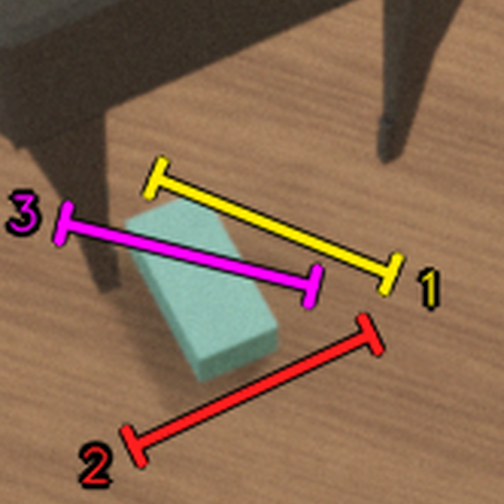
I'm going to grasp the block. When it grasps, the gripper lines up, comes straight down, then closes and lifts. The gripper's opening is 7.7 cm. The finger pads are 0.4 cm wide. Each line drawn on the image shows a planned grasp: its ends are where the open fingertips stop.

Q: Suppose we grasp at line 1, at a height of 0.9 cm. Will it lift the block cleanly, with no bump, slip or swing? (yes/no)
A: no
